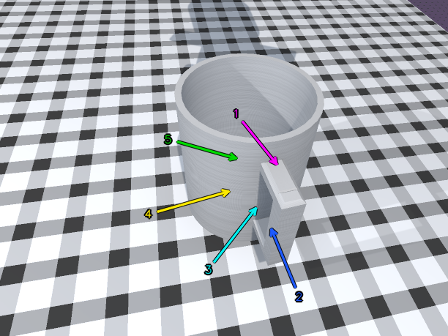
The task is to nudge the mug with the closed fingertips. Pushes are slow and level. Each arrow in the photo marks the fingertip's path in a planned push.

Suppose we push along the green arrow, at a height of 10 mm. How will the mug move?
It slides, and turns clockwise by about 25° (seen from above).
